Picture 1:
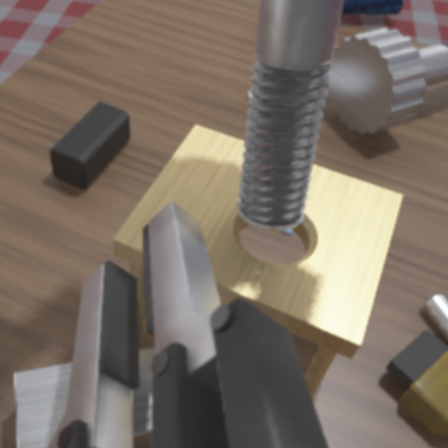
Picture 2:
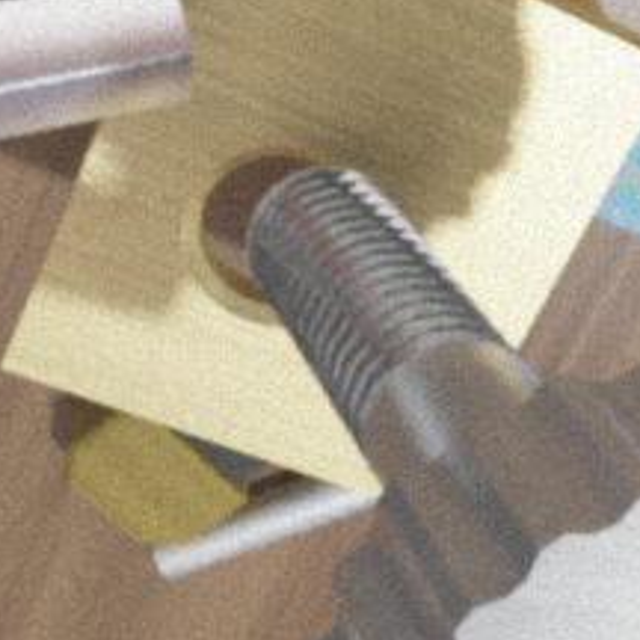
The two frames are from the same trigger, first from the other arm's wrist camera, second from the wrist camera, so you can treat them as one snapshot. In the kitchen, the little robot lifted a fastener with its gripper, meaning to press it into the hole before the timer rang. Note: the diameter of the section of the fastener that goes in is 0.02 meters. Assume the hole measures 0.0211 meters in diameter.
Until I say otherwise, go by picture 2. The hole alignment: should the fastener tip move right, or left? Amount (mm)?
Left, 4.5 mm
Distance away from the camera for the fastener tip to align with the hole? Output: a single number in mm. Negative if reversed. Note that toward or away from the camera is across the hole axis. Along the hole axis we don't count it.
1.8
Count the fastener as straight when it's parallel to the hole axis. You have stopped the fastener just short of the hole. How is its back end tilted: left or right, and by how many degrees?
Right, 16°
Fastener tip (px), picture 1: (269, 213)
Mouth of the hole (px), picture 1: (275, 231)
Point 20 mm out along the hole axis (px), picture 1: (289, 184)
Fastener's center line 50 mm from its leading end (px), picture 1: (294, 45)
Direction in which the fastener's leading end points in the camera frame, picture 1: [-0.02, 0.85, 0.52]
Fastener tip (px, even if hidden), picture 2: (321, 237)
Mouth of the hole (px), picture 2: (284, 240)
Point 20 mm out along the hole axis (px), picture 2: (282, 316)
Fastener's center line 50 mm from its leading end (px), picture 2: (461, 436)
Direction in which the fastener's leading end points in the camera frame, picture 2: [-0.43, -0.50, 0.75]
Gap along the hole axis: 2.6 mm
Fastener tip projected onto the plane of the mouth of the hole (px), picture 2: (321, 227)
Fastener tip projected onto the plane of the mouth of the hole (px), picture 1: (268, 219)
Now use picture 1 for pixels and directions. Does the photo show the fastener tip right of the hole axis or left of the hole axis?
Left
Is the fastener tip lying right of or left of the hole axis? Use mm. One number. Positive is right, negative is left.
-2.9
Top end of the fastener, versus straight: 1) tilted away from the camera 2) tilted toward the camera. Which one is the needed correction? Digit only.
2
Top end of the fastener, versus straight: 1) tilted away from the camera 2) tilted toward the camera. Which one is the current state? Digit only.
1
